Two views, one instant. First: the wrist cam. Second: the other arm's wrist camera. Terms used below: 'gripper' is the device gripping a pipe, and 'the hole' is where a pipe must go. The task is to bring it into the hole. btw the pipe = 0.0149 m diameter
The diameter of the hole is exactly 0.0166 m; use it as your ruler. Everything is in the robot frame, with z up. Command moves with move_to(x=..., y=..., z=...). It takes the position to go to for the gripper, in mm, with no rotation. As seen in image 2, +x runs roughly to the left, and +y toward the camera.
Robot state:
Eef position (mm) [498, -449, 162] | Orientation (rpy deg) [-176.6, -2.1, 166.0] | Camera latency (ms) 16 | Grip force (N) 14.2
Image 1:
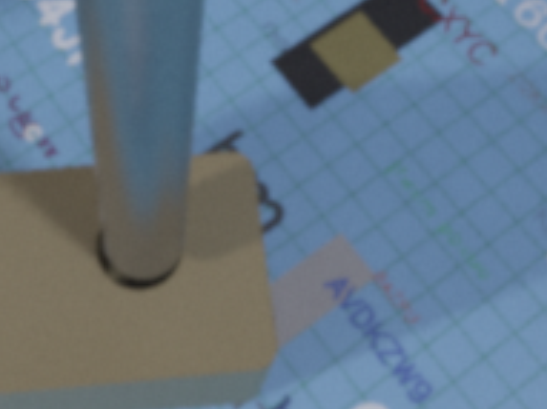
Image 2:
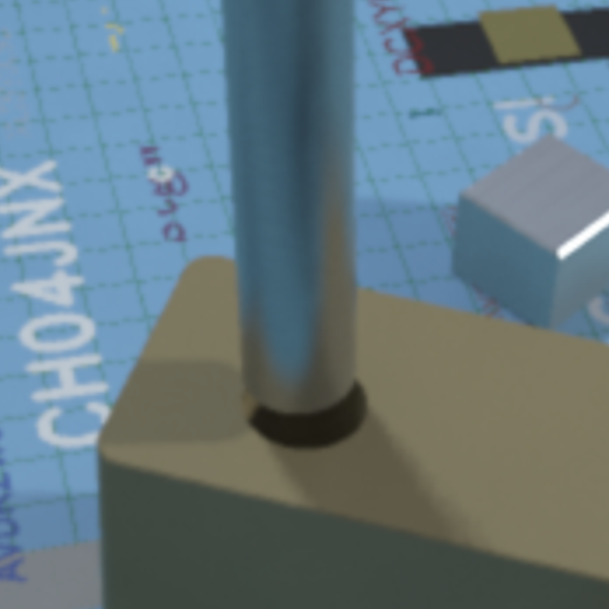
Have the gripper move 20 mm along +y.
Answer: move_to(x=498, y=-429, z=162)
